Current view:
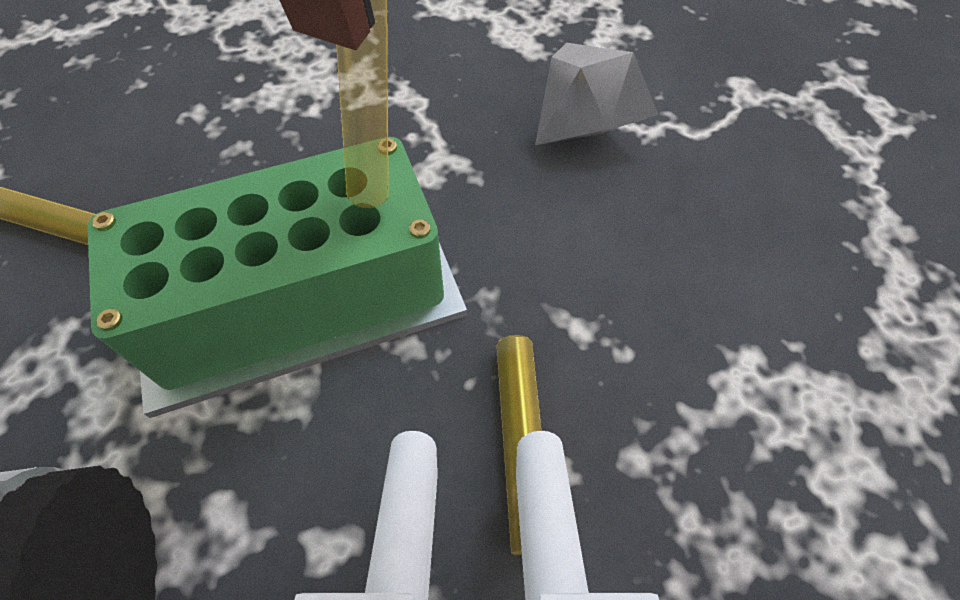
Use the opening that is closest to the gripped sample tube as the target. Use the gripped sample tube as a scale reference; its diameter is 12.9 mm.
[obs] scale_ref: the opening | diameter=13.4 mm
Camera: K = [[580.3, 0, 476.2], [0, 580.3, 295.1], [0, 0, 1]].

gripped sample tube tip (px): (367, 196)
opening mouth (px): (359, 219)
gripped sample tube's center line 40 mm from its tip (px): (363, 73)
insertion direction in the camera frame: [0.00, 0.51, 0.86]
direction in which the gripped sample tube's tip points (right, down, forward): [-0.10, 0.70, 0.71]
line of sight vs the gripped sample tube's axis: 54°

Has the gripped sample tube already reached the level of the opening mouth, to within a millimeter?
no
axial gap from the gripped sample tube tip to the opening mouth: 9 mm
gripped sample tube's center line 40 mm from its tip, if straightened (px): (341, 93)
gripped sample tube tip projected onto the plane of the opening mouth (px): (372, 214)
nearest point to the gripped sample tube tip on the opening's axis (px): (354, 201)

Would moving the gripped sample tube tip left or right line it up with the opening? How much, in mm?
left, 4 mm

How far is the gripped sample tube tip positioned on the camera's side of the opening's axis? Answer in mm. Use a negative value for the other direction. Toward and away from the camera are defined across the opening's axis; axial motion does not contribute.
-1

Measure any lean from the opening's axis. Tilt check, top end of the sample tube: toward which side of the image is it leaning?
Right

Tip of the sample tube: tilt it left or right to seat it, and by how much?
Right by 10°

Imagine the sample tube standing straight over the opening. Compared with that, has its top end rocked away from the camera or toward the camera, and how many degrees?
Away from the camera, 12 degrees.
